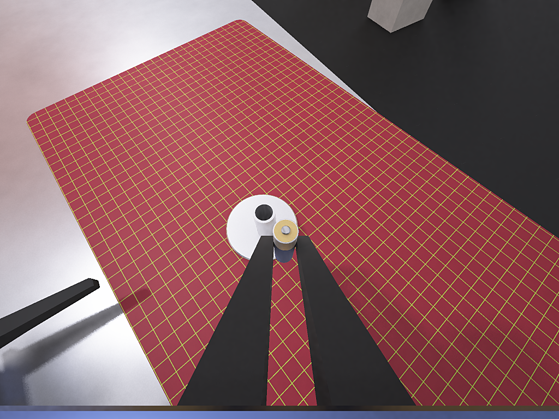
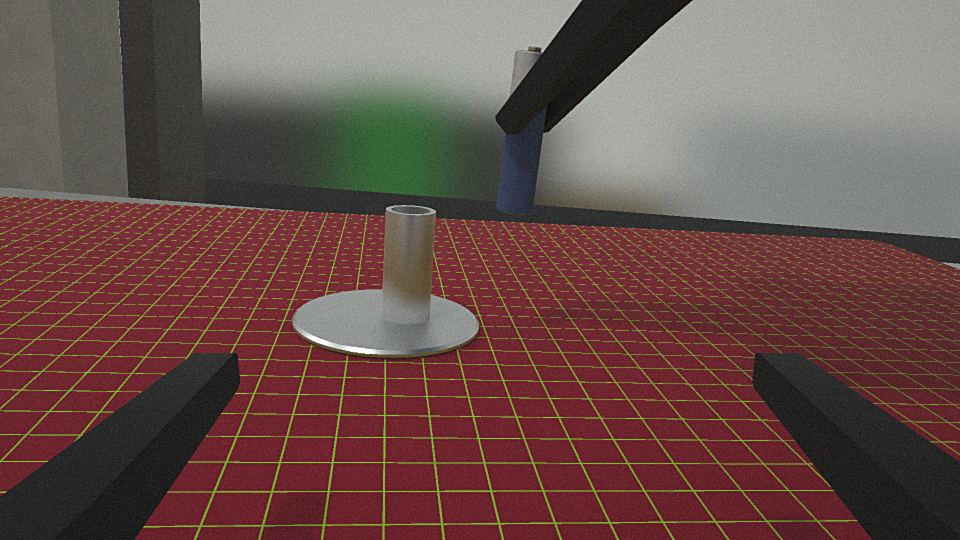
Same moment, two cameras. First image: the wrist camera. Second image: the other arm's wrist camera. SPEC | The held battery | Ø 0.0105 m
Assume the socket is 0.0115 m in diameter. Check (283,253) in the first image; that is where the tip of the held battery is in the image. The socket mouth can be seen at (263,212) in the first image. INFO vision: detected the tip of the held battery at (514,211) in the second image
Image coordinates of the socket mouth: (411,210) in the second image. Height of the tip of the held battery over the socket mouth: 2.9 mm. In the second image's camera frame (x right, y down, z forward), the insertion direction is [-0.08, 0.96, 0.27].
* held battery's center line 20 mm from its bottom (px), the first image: (284,245)
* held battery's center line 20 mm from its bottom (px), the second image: (523,141)
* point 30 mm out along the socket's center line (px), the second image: (416,105)
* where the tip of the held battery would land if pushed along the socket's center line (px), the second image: (513,220)
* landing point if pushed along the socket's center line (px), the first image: (283,255)

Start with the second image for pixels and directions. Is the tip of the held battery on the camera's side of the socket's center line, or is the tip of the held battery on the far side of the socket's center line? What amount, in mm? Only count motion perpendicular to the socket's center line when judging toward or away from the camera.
5.1 mm to the camera's side

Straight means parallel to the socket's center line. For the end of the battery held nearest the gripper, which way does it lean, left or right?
right

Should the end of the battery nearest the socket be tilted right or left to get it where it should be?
right

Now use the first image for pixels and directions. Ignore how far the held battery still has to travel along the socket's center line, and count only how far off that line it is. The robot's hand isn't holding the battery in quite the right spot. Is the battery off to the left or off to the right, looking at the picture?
It's off to the right.

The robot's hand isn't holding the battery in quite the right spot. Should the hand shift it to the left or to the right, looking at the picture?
It should shift it to the left.
